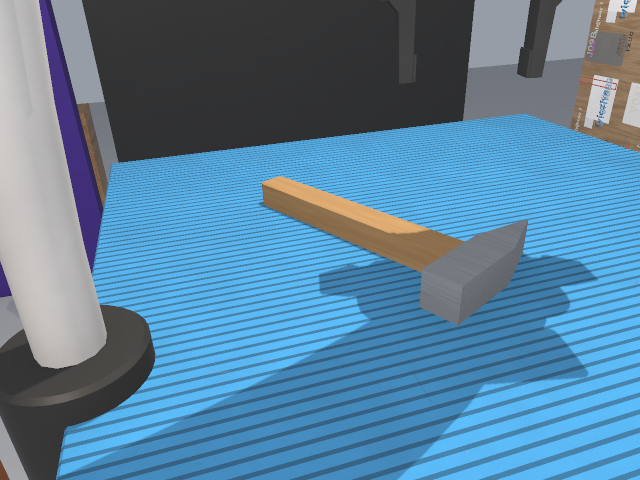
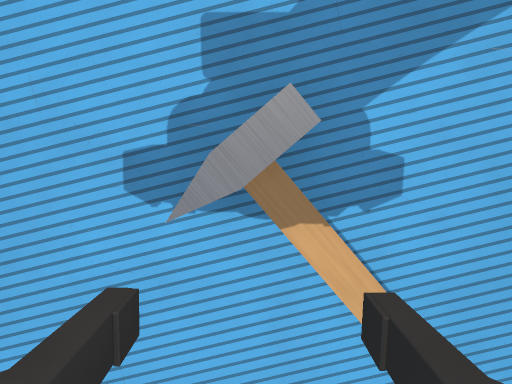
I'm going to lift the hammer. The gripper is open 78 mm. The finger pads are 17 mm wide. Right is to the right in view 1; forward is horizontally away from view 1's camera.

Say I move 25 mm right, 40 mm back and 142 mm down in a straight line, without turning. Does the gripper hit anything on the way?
Yes.
